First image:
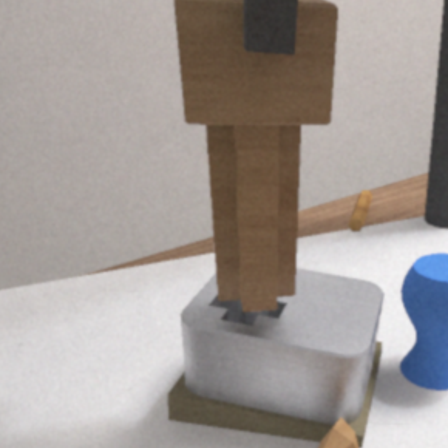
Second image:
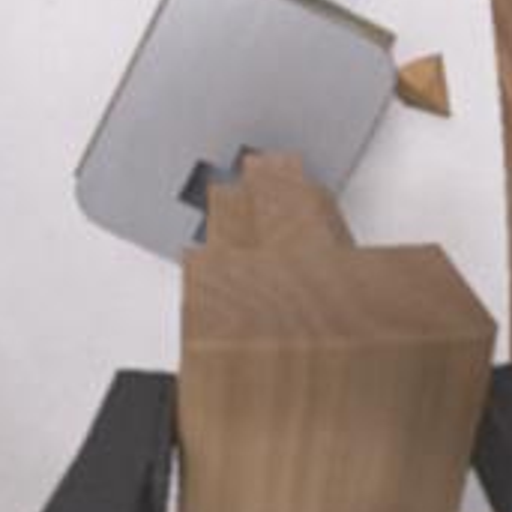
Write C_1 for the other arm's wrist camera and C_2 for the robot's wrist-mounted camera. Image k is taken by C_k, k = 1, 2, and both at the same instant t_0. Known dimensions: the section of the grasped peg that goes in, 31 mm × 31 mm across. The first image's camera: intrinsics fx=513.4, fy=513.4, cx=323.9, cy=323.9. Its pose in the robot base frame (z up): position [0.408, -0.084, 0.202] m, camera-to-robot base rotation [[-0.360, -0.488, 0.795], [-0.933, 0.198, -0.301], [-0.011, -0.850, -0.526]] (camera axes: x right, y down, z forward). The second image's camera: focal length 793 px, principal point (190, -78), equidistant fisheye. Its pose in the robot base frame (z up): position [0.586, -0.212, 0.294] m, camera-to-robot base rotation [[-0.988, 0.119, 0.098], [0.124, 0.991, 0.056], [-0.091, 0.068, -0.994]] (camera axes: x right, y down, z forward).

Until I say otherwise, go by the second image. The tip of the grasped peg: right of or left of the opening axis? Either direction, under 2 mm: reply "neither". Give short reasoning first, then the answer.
Tip at (267, 208), opening at (238, 203)
Gap along the axis ≈ 10.4 mm
Pushed straight in, it lands at (265, 196)
Its miss has a component of 27.0 px right
Scale that way ≈ 3.67 px/mm
Offset = 27.0 / 3.67 = 7.4 mm
=> Right
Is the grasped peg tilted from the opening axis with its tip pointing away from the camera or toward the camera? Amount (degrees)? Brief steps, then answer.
If it were straight, the grasped peg would be seen about 20° from end-on
It's seen about 22° from end-on
Its back end leans 22 - 20 = 2° away from the camera, so its tip points toward the camera
=> Toward, 2°
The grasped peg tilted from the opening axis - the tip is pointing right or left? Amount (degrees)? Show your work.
Tip at (267, 208)
50 mm back along its center line: (289, 296)
If it were straight, that would be at (278, 289)
The difference has a component of 10.4 px right
At about 4.99 px/mm, that's 10.4 / 4.99 = 2.1 mm
Its back end leans asin(2.1 / 50) = 2° that way, so its tip points left
=> Left, 2°
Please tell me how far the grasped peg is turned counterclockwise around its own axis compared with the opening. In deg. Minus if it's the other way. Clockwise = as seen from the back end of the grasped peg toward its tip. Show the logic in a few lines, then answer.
Across its tip, its midline runs from (212, 208) to (321, 208)
Matched to the opening, that would run from (217, 187) to (314, 229)
So it's rolled about 25° counterclockwise
=> 25
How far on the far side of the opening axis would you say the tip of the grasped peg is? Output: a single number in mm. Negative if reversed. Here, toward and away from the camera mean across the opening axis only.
-1.3
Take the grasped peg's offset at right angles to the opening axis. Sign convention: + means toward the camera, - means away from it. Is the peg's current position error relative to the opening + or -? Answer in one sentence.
The error is +.
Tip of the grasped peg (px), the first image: (255, 291)
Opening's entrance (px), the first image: (248, 304)
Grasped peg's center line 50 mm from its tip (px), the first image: (253, 173)
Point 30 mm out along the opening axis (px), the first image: (249, 240)
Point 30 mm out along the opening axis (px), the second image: (240, 243)
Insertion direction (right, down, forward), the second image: [0.05, 0.02, 1.00]
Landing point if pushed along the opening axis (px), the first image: (255, 312)
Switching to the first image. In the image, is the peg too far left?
No
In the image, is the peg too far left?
No
